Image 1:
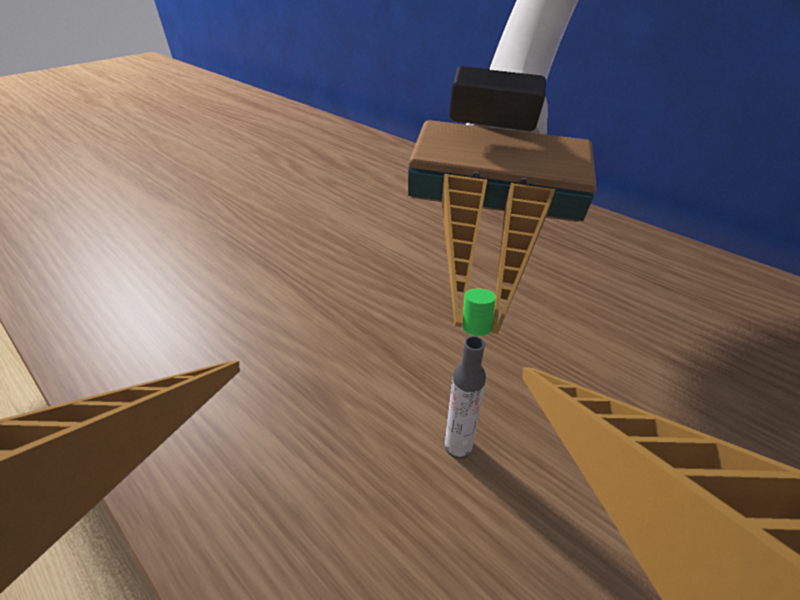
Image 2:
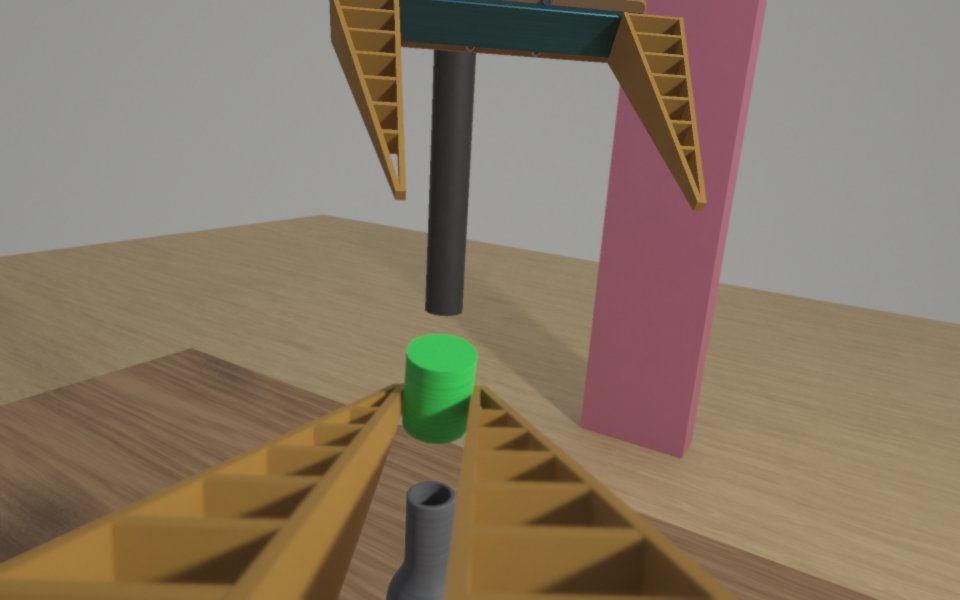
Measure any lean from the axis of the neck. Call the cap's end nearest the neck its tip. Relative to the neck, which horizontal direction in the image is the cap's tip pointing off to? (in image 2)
Left

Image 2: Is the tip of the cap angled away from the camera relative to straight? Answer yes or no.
yes

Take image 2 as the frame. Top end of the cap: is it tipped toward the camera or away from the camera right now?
toward

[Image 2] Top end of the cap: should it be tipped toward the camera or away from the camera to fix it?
away

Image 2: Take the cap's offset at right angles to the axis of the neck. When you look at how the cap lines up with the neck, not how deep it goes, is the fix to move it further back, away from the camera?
No

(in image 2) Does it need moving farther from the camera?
No.
